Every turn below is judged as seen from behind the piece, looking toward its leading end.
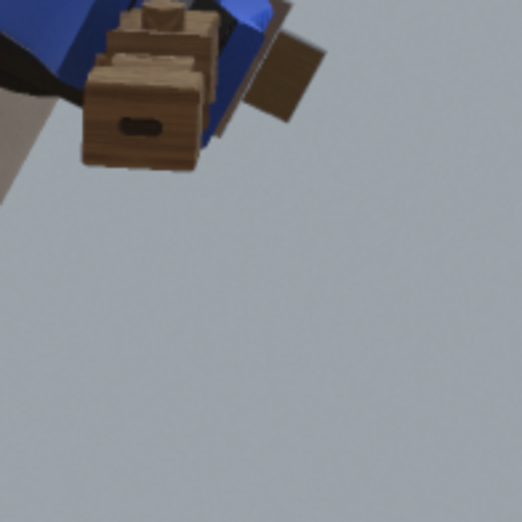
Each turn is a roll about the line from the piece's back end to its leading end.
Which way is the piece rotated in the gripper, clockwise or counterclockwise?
clockwise

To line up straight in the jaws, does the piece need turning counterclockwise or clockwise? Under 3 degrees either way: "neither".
counterclockwise
